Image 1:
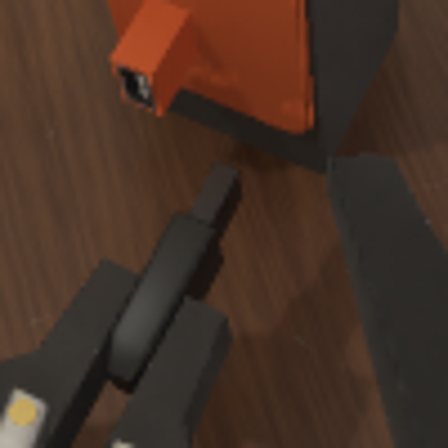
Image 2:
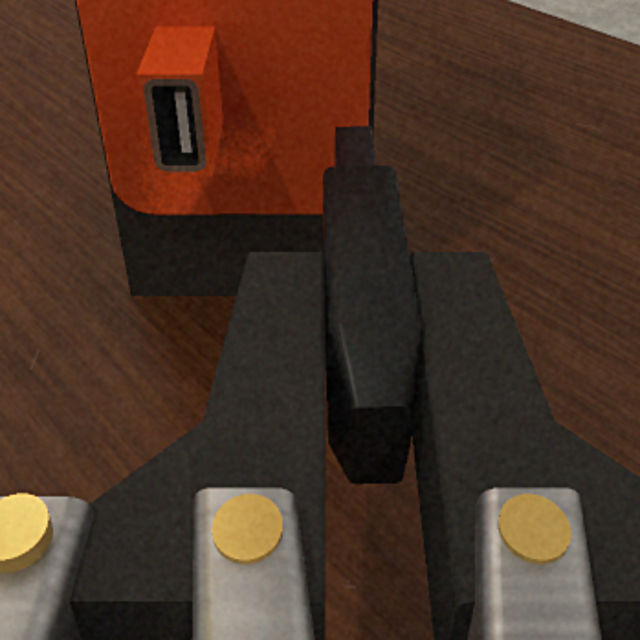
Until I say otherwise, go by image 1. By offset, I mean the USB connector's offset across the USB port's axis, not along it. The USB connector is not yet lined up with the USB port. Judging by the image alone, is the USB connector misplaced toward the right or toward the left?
Toward the right

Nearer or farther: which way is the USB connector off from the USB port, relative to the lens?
Nearer

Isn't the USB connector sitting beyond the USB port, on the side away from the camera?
No

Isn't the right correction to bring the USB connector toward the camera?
No
